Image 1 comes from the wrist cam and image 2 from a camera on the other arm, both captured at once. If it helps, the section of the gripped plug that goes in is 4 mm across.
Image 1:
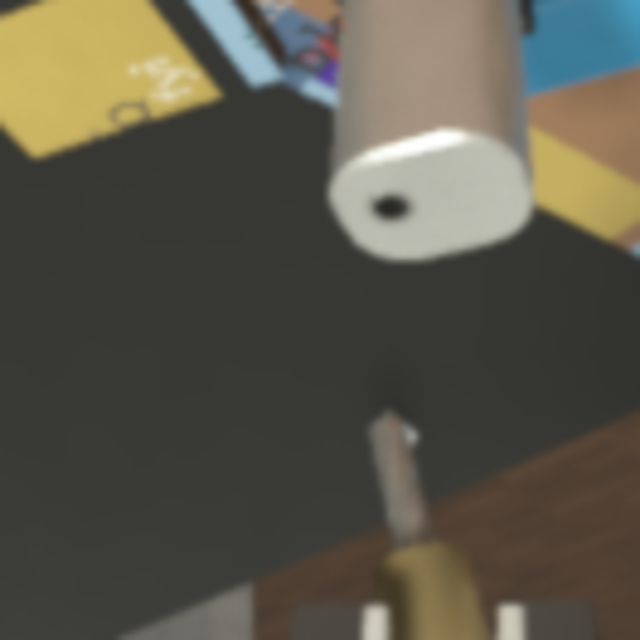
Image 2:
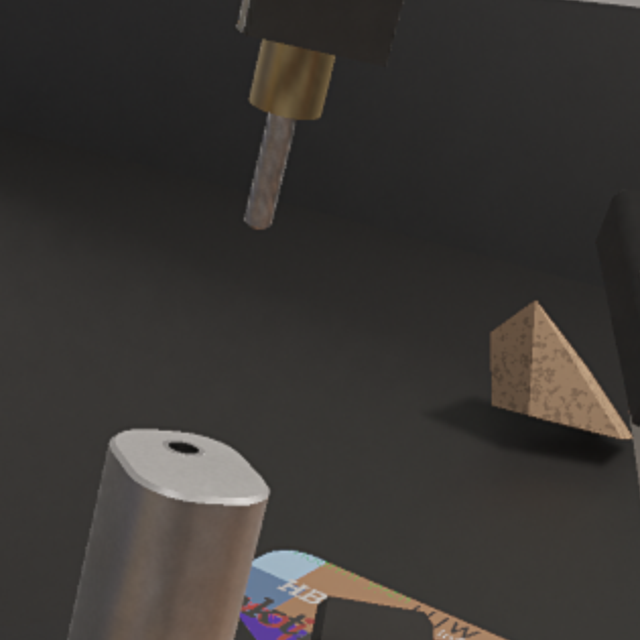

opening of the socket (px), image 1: (391, 207)
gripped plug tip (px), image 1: (386, 423)
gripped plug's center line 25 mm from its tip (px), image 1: (434, 628)
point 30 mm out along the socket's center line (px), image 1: (388, 401)
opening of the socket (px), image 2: (183, 448)
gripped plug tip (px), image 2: (256, 225)
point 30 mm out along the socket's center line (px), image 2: (227, 254)
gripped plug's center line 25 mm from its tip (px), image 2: (296, 58)
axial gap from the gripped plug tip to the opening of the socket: 35.1 mm
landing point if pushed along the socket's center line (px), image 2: (204, 452)
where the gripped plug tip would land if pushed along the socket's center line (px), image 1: (390, 190)
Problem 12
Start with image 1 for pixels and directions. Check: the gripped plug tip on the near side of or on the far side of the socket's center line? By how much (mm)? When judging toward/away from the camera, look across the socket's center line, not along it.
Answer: near side, 3.2 mm
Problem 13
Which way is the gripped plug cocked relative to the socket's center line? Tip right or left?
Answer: left
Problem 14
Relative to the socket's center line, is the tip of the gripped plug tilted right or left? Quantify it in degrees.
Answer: left, 12°
